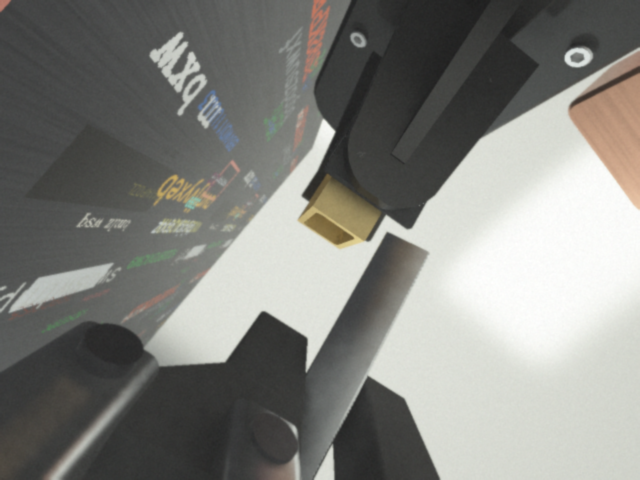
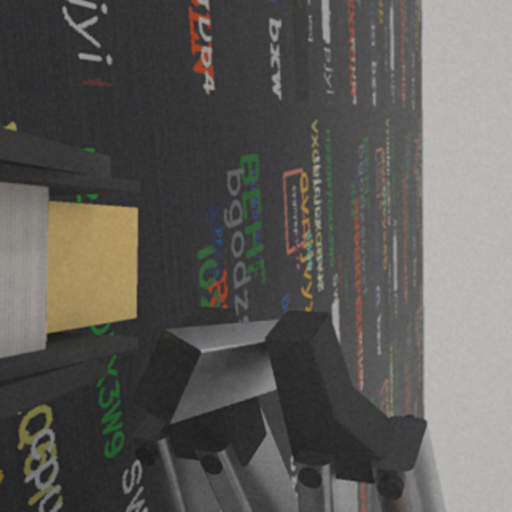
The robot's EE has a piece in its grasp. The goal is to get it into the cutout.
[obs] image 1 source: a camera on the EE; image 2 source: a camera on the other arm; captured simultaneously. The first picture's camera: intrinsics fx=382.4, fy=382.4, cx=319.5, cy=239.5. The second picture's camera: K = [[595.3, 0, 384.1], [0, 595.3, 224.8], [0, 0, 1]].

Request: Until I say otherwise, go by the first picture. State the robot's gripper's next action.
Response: Swing the piece's rear end 5° away from the viewer, pivoting on its tip. Roll it 23° clockwise, as seen from its rear end. Move the piece 0.0139 m to the left and 0.0131 m away from the viewer. Then guide it straight in.
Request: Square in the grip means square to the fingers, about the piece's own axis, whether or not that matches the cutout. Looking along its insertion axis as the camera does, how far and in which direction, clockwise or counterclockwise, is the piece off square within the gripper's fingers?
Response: It's 23° counterclockwise off square in the fingers.
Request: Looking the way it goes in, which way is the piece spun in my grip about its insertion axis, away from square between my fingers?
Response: Counterclockwise
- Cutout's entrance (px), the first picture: (327, 230)
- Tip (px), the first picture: (403, 255)
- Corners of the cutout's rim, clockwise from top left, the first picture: (302, 223), (317, 211), (356, 238), (336, 245)
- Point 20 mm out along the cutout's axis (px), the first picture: (273, 317)
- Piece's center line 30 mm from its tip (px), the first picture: (307, 432)
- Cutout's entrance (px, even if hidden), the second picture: (104, 262)
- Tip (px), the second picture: (166, 376)
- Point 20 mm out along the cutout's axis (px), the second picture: (189, 258)
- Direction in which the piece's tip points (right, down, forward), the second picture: [-0.29, -0.11, -0.95]
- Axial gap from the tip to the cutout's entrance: 0.0007 m
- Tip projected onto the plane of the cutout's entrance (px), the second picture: (162, 377)
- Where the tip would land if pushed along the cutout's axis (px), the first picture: (405, 251)
